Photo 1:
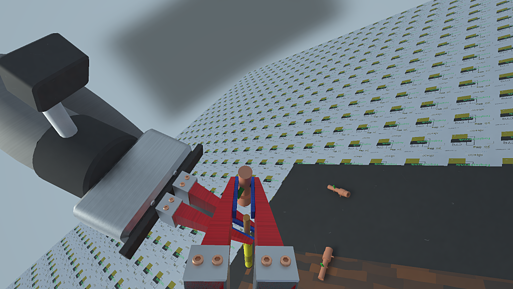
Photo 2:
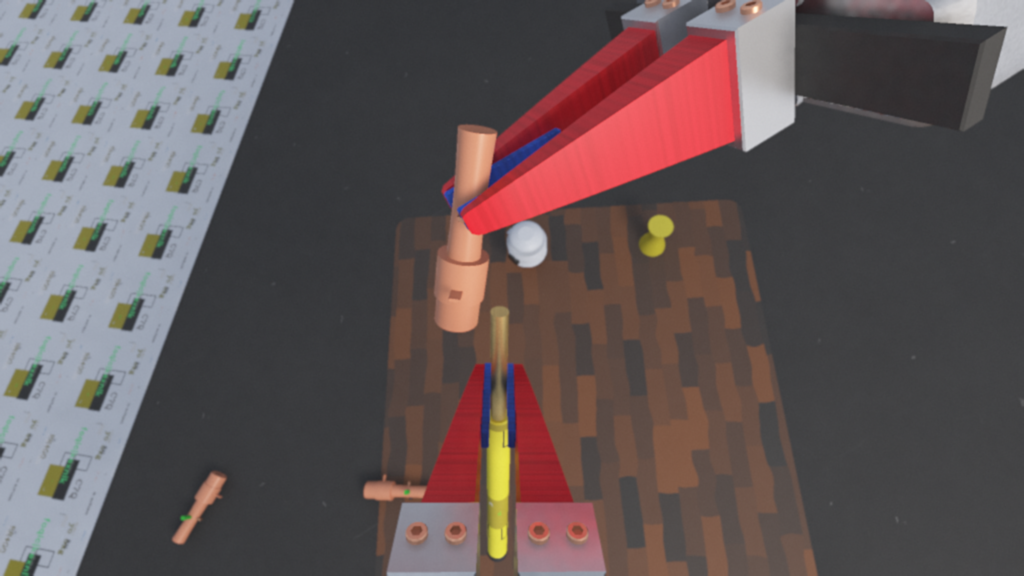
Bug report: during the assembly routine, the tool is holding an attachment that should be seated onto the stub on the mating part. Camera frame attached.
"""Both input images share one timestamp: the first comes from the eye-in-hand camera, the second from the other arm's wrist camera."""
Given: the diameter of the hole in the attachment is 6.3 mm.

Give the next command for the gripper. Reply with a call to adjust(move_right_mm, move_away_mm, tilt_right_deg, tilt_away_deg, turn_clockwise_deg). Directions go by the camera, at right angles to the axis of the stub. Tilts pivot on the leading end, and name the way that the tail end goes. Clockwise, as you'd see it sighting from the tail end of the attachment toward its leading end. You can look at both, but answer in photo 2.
adjust(13.5, 7.0, -8, -5, 0)
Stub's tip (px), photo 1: (246, 217)
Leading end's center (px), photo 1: (244, 199)
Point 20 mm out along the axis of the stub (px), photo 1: (246, 206)
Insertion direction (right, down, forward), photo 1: [-0.01, 0.64, 0.77]
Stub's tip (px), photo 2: (499, 311)
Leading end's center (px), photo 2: (456, 320)
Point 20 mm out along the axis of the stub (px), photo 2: (500, 257)
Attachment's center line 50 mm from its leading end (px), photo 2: (474, 154)
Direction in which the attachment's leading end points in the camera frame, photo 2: [-0.15, 0.87, 0.48]
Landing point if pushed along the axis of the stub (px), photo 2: (456, 326)
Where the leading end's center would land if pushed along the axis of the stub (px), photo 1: (244, 200)
